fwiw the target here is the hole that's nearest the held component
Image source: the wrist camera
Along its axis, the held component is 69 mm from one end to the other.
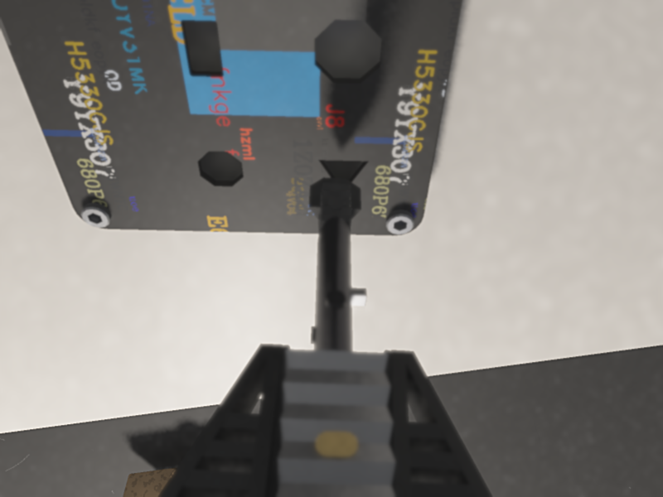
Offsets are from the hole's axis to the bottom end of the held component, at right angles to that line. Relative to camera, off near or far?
Near
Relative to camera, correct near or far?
Far
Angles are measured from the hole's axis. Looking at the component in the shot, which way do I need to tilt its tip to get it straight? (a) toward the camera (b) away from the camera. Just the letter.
b
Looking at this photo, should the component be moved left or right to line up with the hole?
It should be moved right.
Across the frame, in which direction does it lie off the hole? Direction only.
left
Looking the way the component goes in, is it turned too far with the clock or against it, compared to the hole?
With it
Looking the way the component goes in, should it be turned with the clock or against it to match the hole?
Against it
